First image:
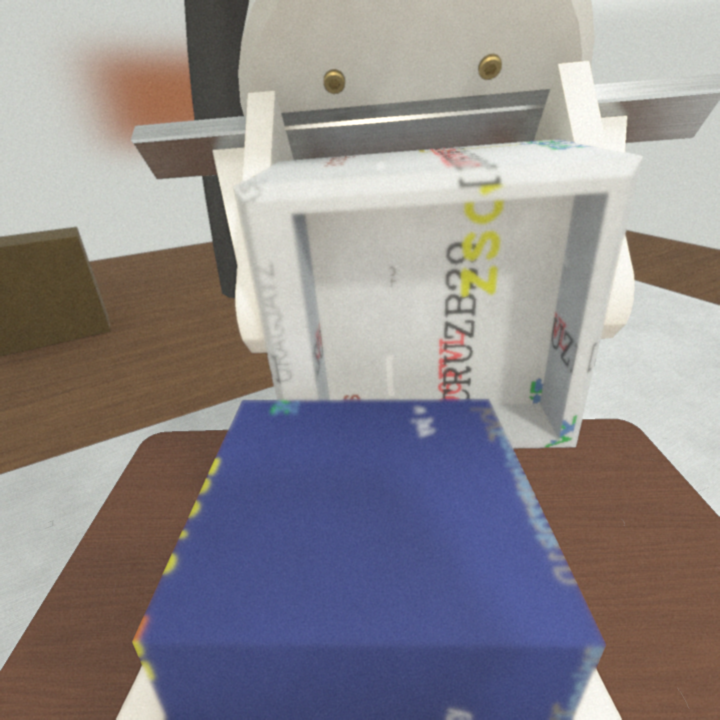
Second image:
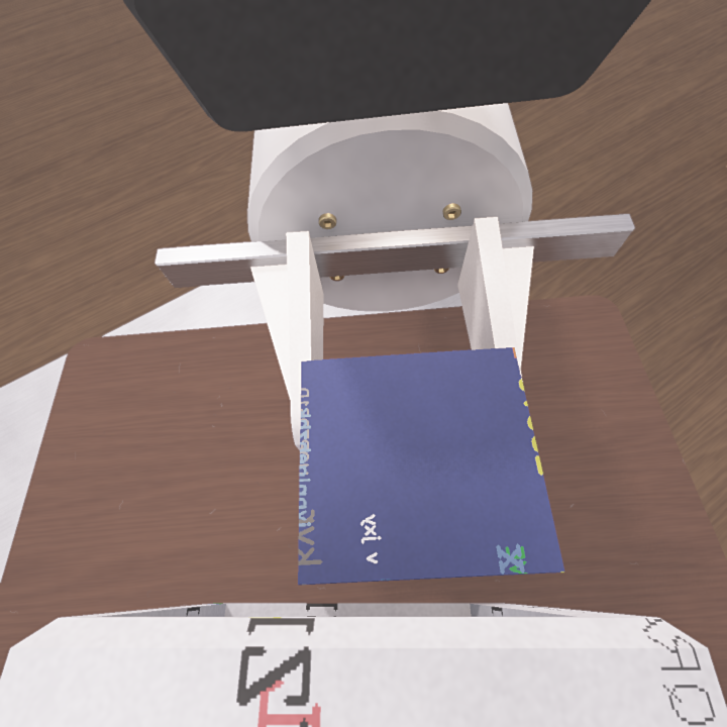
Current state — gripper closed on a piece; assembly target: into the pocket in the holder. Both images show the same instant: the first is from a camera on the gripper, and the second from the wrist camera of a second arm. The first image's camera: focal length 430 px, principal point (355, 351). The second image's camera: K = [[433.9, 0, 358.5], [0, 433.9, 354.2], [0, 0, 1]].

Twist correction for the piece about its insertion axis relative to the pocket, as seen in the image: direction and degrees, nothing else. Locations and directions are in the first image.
counterclockwise 3°
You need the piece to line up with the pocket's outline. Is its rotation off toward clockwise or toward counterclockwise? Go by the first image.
It's off toward clockwise.
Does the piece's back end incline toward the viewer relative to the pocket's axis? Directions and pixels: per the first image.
yes
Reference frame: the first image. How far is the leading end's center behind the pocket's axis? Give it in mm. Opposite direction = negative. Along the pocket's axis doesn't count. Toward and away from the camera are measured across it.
+30.4
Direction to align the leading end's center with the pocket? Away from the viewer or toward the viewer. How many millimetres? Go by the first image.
toward, 30.4 mm
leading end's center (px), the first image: (365, 491)
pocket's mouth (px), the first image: (441, 341)
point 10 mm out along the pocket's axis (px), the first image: (449, 372)
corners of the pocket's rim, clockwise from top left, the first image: (290, 213), (609, 191), (558, 439), (325, 444)
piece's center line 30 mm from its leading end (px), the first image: (366, 652)
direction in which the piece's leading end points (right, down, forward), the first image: [0.02, -0.45, 0.89]
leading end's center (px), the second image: (420, 575)
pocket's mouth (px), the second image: (344, 607)
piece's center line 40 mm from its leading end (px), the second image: (403, 394)
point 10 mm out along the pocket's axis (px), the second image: (345, 531)
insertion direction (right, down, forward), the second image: [0.00, 0.88, -0.48]
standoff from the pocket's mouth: 5.0 mm
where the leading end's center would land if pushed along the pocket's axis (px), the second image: (422, 602)
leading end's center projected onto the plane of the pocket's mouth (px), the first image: (366, 472)
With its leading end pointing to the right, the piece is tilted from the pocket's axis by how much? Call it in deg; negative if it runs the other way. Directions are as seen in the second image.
+2
